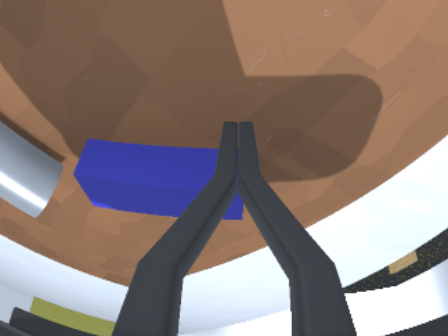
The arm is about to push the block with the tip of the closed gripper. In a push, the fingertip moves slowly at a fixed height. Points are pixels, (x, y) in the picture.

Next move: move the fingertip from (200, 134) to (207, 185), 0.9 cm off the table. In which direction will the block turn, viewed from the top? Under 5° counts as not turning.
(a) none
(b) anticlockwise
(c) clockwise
c
